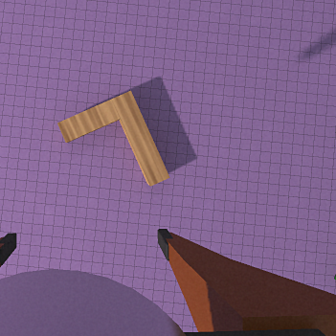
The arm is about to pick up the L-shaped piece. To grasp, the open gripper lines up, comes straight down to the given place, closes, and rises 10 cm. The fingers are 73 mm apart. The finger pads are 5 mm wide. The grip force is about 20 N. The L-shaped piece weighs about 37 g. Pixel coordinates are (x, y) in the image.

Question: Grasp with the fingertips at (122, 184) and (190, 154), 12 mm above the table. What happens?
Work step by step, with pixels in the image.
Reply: Way in: clear.
The fingers overlap it by 8 mm from their tips.
Width at the pads: 19 mm
Once gripped, the pads press on it head-on.
Weight: about 37 g
Center of mass: (120, 131), 50 mm horizontally from the middle of where it's gripped
The pads can hold that.
Answer: It's held firmly, and lifts cleanly.
